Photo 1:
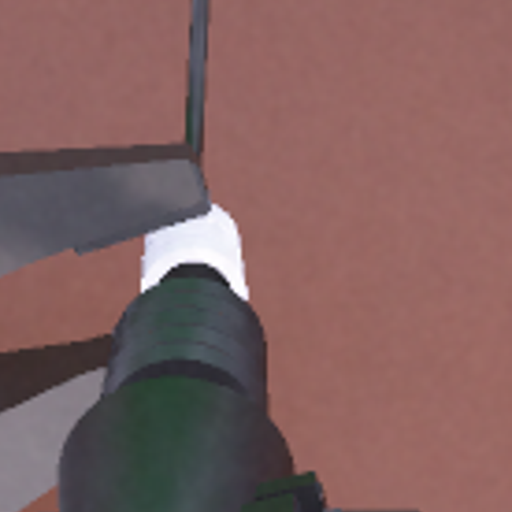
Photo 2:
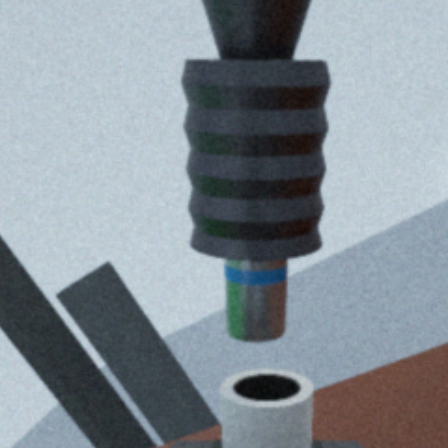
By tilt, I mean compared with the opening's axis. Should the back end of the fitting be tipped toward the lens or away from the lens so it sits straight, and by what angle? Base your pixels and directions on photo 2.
Away from the lens, 3°
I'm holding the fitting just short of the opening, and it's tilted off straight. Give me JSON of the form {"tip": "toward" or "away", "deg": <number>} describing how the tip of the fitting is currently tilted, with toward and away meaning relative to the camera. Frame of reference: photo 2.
{"tip": "away", "deg": 3}
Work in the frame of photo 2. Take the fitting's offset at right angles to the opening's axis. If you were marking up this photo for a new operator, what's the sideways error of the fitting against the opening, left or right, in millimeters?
Left, 1.6 mm
